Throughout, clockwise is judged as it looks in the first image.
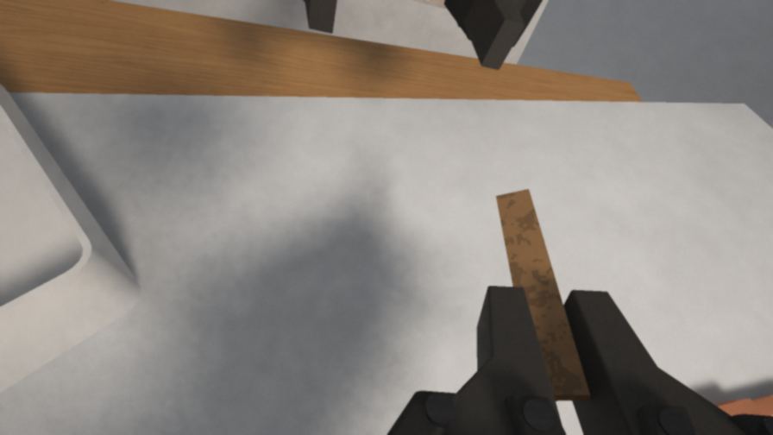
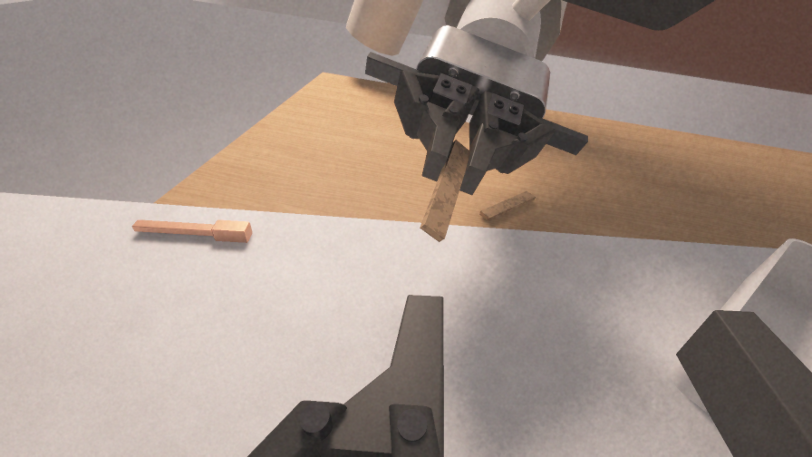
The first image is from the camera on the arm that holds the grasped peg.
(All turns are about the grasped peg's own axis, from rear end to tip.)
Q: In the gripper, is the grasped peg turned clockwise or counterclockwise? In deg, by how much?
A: Counterclockwise, 20.7°

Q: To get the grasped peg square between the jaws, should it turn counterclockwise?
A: No
